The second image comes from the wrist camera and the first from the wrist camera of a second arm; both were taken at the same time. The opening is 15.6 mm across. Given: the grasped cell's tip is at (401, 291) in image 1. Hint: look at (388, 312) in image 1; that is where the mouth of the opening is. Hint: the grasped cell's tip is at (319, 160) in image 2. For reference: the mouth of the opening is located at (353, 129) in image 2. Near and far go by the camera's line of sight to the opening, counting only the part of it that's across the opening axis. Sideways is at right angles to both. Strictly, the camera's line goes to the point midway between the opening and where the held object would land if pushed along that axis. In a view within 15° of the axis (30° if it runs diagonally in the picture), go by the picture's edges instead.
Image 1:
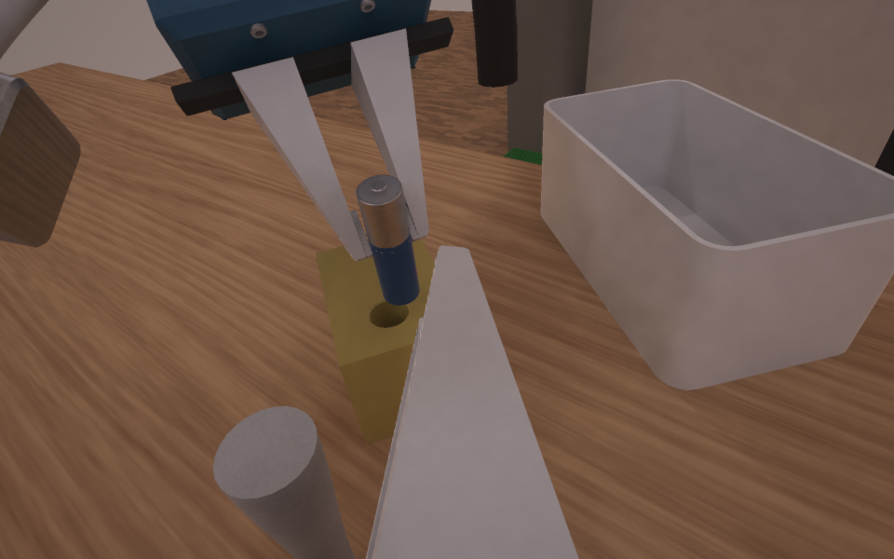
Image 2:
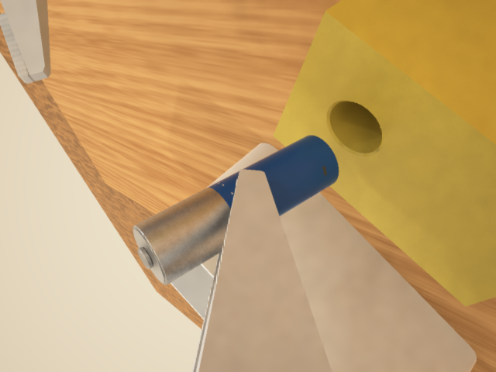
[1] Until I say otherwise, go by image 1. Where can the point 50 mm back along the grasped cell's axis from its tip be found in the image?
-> (378, 188)
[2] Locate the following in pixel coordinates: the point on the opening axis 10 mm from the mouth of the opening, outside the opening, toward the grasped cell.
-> (384, 293)
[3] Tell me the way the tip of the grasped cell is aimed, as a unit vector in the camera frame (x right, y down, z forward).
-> [0.07, 0.64, 0.76]
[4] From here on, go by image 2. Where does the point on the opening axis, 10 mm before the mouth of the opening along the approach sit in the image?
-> (330, 150)
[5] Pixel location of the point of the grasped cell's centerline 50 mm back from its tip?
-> (148, 256)
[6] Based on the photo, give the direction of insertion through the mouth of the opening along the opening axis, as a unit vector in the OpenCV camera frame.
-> [0.67, -0.59, 0.44]
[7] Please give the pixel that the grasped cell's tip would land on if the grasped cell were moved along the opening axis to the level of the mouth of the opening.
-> (341, 139)
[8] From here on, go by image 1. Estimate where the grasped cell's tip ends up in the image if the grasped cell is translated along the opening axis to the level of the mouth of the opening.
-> (405, 309)
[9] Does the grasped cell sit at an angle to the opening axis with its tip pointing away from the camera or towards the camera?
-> Away
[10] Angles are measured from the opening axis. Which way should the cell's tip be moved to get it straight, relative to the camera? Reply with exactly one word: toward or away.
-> toward
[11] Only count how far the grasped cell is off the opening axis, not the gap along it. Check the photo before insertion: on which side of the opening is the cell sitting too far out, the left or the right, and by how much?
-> The right, 6.4 mm
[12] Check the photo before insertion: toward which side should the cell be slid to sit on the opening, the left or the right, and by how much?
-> The left, 6.4 mm
